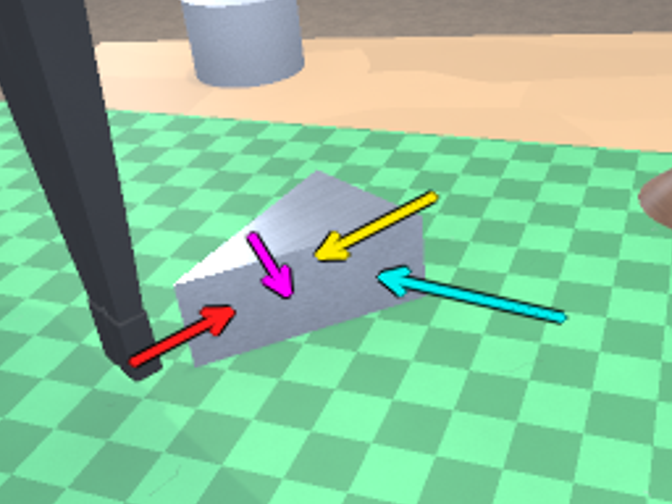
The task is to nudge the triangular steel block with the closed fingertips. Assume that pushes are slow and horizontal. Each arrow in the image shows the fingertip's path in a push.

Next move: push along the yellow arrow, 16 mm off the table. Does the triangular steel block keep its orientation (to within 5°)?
Yes.
